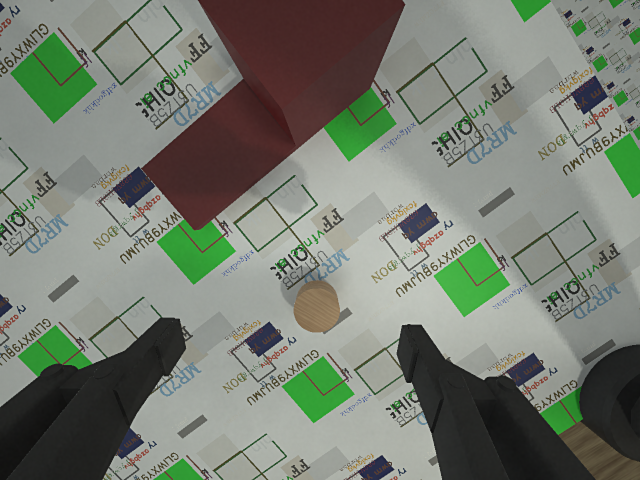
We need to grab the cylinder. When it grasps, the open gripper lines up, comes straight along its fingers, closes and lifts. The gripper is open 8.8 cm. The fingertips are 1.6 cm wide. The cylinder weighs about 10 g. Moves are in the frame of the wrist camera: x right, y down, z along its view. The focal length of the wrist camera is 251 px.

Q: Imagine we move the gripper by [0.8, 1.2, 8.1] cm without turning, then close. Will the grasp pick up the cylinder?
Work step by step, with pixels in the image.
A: Open fingertips: [254, 308] and [375, 312]
Their height above the table: 1.6 cm
Way in: clear.
The fingers overlap it by 0.6 cm from their tips.
Width at the pads: 3.2 cm
Once gripped, the pads press on it head-on.
Weight: about 10 g
Center of mass: [316, 305]
The pads can hold that.
Answer: Yes.

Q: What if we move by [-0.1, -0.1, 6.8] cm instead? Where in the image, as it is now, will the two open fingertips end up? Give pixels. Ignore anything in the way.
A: [236, 295] and [365, 299]

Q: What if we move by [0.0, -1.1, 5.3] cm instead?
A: [230, 283] and [372, 287]
